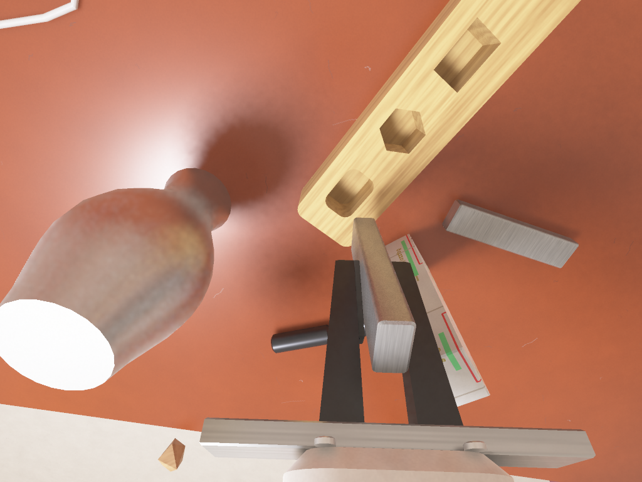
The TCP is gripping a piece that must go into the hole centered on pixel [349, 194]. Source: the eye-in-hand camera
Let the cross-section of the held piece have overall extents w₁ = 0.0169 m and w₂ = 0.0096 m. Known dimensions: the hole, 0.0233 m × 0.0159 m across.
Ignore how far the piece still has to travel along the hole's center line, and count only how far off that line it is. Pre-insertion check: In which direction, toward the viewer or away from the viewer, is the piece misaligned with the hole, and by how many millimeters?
Away from the viewer, 13 mm
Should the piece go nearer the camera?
Yes
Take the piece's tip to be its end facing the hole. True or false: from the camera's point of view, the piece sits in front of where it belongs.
False
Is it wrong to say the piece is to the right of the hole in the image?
No
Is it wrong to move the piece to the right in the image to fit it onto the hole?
Yes
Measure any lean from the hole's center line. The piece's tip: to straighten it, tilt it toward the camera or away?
Toward, by 2°.
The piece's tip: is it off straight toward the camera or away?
Away, by 2°.
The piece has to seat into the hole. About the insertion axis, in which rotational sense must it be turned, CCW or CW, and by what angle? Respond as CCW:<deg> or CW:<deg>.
CW:36
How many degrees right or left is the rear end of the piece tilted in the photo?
2° right.
